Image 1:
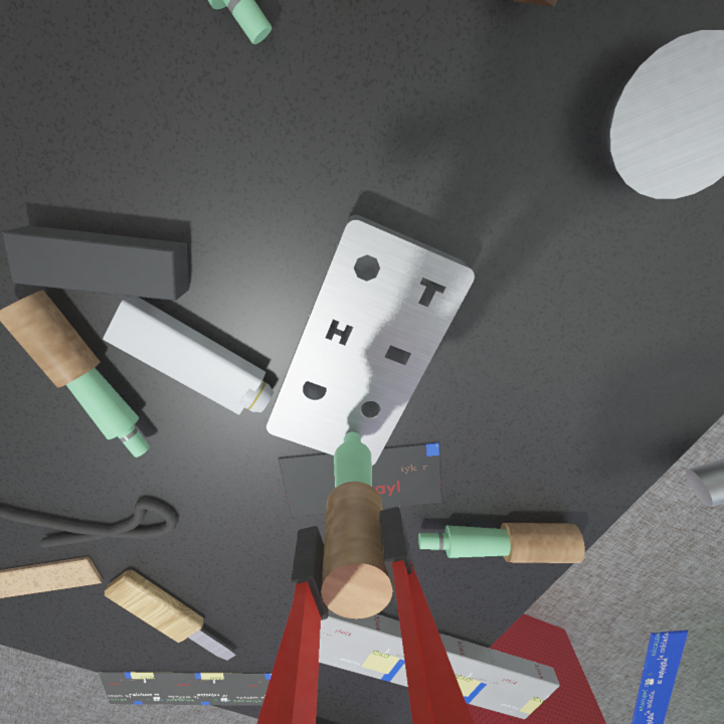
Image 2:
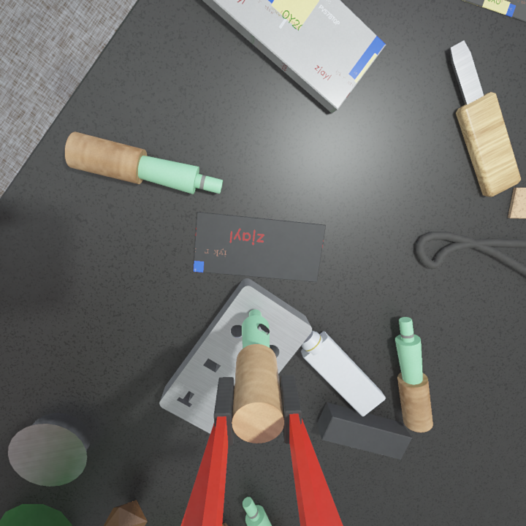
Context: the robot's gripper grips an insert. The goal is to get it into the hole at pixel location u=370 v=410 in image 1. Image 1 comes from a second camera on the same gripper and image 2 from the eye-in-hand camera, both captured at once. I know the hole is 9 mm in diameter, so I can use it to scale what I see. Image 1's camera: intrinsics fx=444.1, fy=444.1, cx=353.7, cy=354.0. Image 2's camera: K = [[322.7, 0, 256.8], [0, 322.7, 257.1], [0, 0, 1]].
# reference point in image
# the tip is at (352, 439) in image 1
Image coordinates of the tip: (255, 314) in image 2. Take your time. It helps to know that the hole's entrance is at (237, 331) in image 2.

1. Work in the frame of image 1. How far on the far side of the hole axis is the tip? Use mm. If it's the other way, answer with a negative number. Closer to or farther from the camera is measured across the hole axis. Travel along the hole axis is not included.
14.8

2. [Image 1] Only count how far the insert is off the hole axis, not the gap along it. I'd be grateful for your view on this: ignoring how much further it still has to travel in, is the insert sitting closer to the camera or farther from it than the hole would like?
farther

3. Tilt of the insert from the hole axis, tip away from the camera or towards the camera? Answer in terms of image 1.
Away

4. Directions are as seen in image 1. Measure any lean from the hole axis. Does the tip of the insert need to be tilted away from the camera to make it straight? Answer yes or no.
no
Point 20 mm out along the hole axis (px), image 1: (371, 434)
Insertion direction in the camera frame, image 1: [0.00, -0.41, 0.91]
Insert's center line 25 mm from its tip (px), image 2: (255, 335)
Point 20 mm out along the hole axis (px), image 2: (237, 346)
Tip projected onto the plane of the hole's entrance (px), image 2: (254, 313)
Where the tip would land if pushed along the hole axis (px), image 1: (352, 436)

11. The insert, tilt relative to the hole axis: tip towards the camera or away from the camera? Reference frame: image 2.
Towards

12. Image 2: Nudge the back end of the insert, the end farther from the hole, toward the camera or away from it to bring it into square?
Toward the camera
